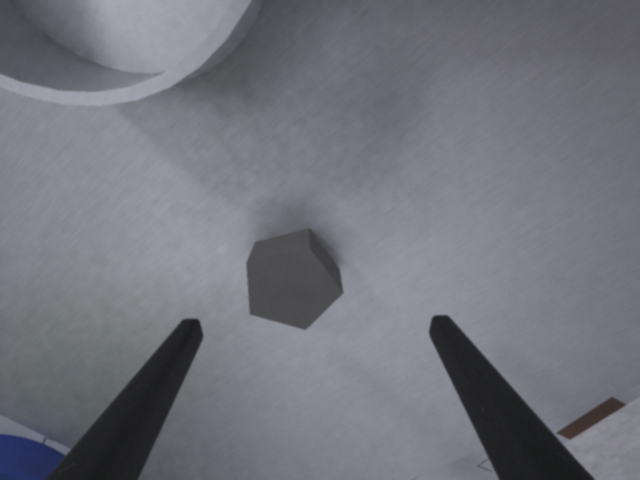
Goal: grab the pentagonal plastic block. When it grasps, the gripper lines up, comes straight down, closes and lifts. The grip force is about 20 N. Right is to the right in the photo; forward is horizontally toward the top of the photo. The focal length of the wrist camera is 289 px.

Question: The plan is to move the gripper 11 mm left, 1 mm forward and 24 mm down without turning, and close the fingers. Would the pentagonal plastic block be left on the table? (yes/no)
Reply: yes

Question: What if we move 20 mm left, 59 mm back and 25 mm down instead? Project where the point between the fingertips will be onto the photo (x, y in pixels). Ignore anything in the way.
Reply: [281, 377]

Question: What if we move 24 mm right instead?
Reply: [376, 326]

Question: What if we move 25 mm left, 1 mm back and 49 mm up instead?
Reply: [215, 475]

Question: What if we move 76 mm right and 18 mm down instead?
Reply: [483, 296]

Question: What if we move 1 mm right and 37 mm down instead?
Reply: [318, 275]

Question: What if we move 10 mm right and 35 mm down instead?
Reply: [335, 277]
